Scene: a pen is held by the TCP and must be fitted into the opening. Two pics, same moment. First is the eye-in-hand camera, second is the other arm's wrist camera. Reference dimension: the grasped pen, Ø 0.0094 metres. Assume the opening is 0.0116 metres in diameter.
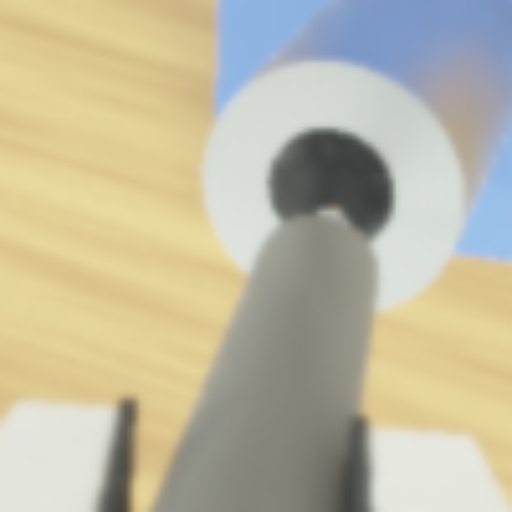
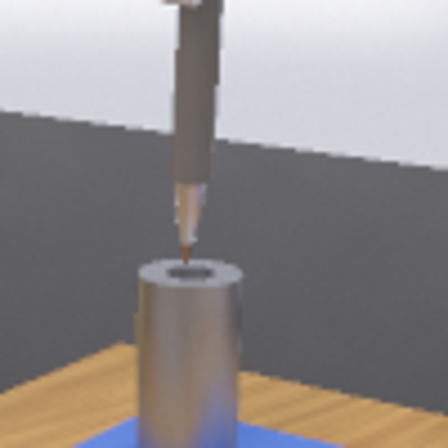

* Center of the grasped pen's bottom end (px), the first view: (334, 211)
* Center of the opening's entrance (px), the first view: (330, 190)
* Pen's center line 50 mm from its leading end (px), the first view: (281, 404)
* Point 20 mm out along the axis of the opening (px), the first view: (269, 279)
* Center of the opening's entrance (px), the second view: (190, 272)
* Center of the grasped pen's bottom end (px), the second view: (185, 262)
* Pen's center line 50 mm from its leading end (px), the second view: (198, 52)
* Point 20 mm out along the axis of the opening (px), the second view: (192, 185)
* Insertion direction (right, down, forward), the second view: [-0.01, 0.98, 0.18]
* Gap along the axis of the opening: 2.4 mm
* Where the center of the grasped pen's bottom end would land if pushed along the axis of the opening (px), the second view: (185, 273)
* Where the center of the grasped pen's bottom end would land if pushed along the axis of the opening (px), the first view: (341, 201)
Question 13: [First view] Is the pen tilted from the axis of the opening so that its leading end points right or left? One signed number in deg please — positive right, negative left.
-10
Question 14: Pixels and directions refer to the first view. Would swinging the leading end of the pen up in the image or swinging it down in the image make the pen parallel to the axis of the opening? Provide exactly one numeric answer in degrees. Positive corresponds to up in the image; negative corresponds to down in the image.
+8
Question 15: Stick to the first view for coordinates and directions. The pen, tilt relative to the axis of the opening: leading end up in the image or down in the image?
Down
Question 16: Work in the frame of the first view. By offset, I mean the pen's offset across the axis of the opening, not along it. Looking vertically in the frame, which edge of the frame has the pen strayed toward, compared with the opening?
The bottom edge
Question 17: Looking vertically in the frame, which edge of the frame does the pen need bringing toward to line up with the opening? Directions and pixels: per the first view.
The top edge
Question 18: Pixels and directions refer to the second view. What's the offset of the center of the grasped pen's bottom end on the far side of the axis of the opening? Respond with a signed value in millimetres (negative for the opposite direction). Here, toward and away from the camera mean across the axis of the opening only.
-0.3
